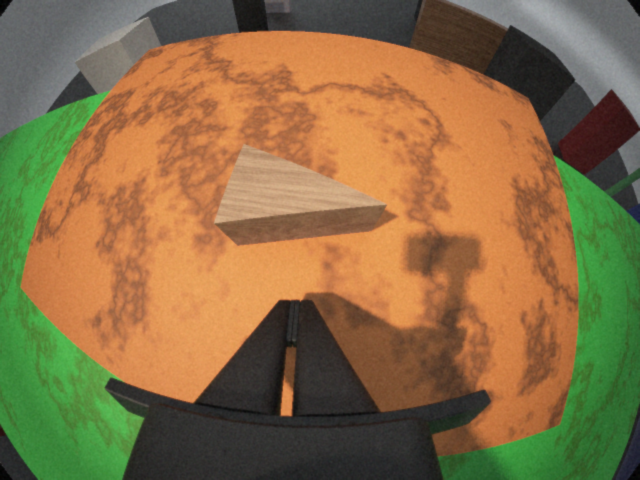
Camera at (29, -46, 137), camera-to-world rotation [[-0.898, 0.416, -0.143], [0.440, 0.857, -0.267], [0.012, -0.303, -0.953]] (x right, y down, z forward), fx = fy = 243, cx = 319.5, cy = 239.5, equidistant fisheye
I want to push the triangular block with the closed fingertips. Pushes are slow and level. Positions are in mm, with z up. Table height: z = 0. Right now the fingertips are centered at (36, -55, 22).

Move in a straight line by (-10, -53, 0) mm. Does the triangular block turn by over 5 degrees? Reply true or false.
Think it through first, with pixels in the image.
The push goes from (295, 302) to (272, 202).
In the image, it goes mostly up.
The center of mass is at (283, 203).
The push's line passes left of the center of mass.
Pushing up, left of the center of mass, turns it clockwise.
Answer: true

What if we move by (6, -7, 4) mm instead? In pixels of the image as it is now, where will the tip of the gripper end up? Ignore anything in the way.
(276, 294)

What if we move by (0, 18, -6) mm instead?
(312, 335)
